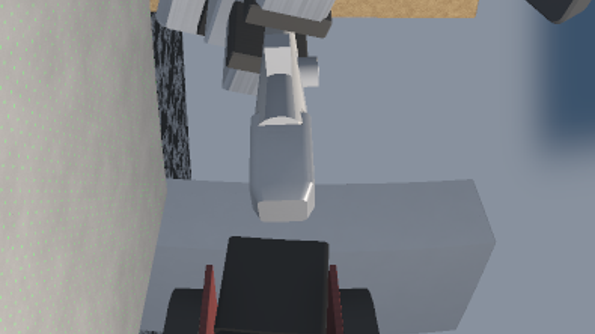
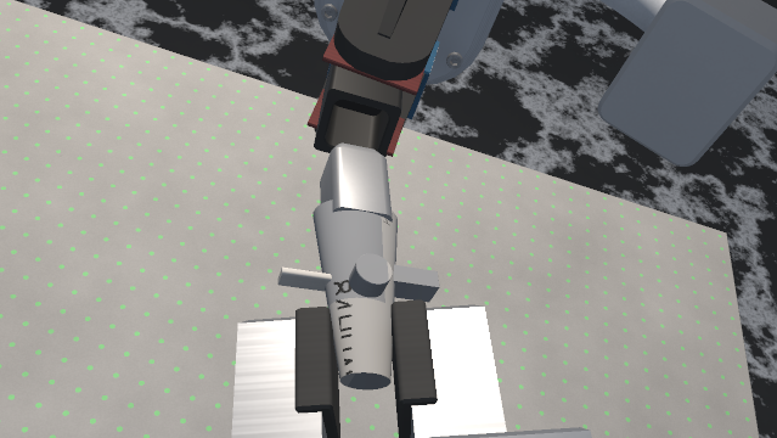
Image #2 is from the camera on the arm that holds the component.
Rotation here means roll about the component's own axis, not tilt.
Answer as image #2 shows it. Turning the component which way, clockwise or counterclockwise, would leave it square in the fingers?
counterclockwise
